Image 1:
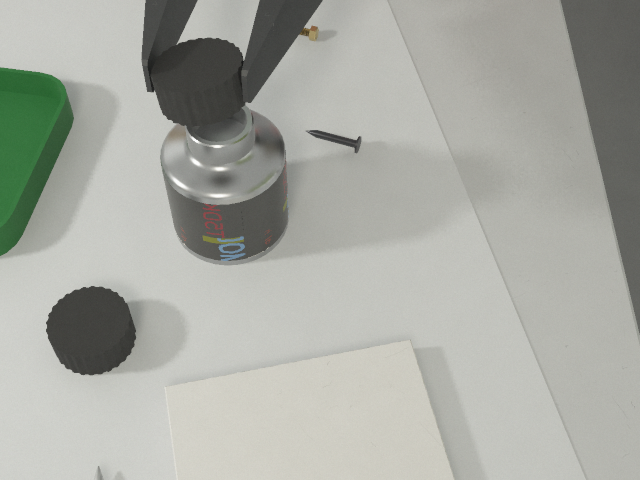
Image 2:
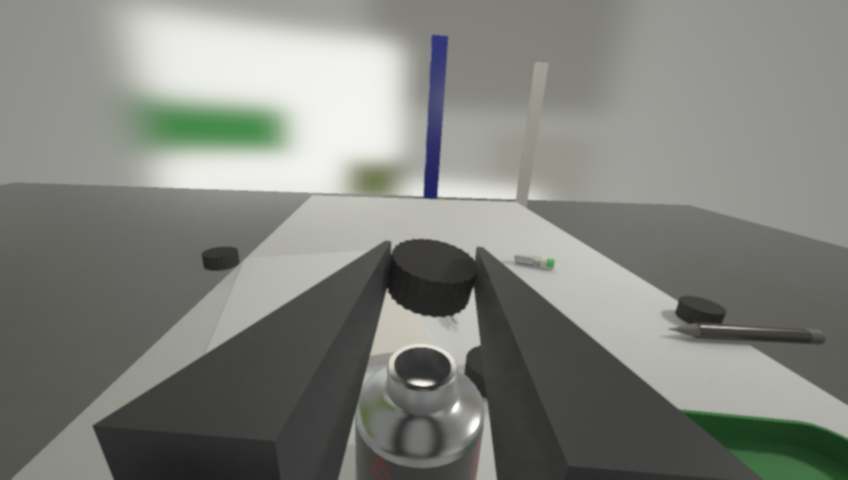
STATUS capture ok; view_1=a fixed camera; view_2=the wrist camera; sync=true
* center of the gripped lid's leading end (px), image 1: [205, 97]
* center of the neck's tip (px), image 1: [219, 120]
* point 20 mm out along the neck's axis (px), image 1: [214, 88]
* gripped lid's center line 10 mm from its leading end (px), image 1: [199, 78]
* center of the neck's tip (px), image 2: [422, 364]
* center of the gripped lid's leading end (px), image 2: [428, 290]
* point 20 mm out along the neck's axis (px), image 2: [425, 325]
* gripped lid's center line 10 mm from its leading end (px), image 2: [432, 271]
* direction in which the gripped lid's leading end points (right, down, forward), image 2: [-0.18, 0.89, 0.43]
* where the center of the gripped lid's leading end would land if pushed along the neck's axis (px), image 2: [424, 344]
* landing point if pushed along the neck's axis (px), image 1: [211, 144]

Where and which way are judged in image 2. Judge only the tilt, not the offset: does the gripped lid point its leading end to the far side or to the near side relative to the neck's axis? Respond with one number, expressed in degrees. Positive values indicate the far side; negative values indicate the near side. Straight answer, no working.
6.9

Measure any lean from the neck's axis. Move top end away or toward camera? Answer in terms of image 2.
away

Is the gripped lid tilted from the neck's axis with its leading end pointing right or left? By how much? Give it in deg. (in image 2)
7.7 degrees left

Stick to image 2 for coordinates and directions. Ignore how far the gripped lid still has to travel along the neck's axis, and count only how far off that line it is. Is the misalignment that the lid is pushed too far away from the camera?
Yes

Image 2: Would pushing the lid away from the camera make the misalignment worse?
Yes

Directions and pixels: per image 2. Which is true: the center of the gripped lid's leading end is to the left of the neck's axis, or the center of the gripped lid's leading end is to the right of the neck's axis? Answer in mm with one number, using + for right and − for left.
0.3

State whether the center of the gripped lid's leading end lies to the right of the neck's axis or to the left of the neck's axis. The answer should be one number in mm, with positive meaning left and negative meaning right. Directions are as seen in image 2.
-0.3

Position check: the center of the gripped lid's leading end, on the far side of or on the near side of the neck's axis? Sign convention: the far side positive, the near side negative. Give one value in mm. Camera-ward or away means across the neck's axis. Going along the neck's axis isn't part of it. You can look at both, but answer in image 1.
-13.8

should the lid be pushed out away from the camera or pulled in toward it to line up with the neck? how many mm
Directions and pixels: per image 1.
pushed out away from the camera, 13.8 mm

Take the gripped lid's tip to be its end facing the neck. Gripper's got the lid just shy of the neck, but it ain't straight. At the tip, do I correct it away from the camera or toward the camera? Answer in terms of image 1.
Away

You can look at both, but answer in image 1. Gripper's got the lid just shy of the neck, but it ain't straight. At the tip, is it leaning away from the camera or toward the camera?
Toward
